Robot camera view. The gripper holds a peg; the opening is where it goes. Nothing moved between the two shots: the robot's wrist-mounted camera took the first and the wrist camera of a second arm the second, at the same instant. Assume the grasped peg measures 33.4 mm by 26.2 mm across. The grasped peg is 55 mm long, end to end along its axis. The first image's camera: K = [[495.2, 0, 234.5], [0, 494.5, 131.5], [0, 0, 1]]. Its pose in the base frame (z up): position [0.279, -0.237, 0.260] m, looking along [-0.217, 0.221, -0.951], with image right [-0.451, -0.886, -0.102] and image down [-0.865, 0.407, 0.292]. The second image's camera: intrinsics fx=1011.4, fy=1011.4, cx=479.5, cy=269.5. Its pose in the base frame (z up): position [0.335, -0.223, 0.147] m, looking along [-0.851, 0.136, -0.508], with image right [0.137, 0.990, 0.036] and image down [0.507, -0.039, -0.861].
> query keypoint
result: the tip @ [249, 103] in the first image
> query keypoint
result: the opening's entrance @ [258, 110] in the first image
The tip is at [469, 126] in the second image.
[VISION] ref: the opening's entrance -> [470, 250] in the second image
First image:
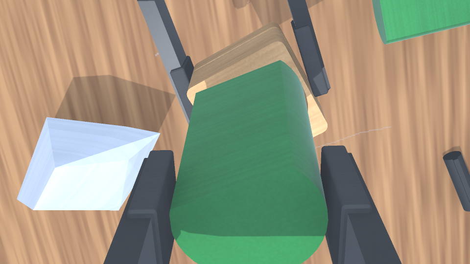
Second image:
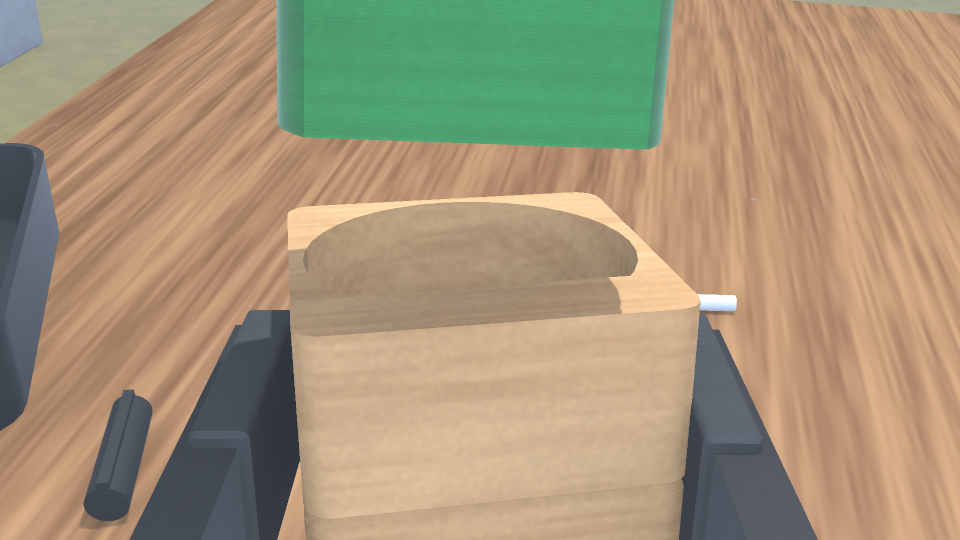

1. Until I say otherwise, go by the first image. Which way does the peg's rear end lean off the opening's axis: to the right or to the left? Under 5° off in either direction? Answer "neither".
neither

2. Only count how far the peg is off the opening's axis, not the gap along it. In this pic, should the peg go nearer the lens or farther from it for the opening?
Farther

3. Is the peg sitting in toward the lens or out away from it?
in

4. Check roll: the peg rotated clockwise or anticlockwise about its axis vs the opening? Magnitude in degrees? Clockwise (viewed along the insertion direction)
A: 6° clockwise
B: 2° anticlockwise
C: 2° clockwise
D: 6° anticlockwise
A

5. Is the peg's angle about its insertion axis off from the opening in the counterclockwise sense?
No.

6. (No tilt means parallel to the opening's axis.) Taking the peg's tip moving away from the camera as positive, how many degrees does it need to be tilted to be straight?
5°
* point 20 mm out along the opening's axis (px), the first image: [259, 136]
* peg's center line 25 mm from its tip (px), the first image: [249, 147]
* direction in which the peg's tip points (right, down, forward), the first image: [0.03, -0.51, 0.86]
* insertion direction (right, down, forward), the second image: [0.00, 0.93, 0.36]
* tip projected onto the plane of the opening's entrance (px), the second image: [470, 284]
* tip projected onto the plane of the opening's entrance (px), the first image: [249, 85]

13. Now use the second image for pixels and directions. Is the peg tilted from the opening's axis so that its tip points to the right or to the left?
left
